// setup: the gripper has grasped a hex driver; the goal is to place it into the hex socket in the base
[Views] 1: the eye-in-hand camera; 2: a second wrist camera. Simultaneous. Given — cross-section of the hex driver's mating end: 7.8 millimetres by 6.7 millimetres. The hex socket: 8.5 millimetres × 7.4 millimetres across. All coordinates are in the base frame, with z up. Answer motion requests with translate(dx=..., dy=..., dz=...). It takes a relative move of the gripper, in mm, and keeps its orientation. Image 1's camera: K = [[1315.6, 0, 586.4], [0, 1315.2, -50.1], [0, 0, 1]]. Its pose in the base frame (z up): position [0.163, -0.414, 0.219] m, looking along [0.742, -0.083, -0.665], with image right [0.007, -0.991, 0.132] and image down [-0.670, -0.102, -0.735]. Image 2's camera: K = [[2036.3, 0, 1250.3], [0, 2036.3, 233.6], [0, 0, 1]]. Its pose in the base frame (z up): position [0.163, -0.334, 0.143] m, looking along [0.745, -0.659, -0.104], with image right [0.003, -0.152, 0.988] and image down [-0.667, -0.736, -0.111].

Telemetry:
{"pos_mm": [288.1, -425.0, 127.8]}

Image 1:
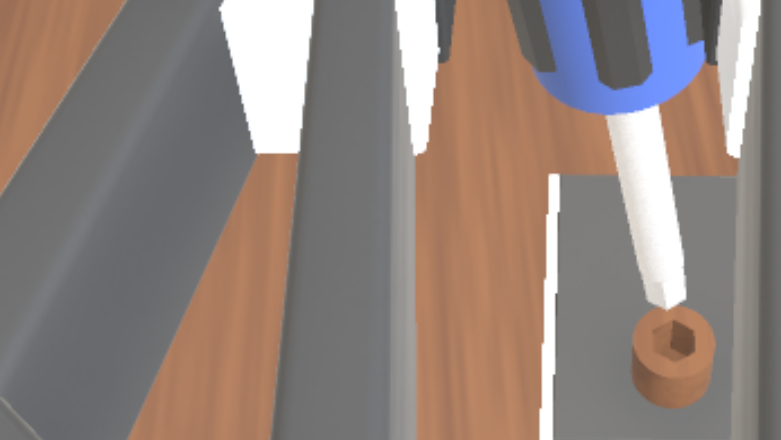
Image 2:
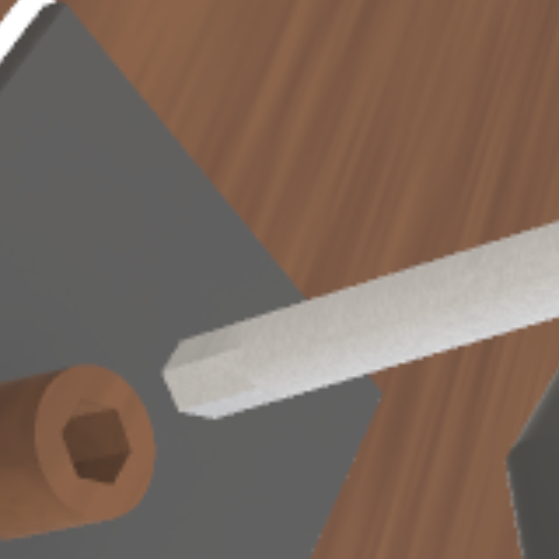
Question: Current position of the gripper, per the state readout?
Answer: [288.1, -425.0, 127.8]

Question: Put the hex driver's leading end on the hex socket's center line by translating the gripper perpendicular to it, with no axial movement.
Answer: translate(dx=-3.7, dy=-1.7, dz=0.2)

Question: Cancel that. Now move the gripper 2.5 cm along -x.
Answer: translate(dx=-25.0, dy=0.0, dz=0.0)
